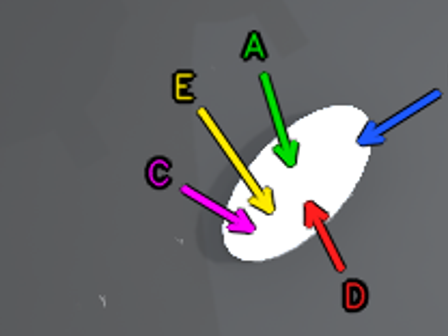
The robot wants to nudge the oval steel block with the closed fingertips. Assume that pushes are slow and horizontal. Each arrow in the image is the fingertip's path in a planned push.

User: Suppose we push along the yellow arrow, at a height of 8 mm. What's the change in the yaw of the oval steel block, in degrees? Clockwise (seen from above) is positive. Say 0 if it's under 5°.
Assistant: -36
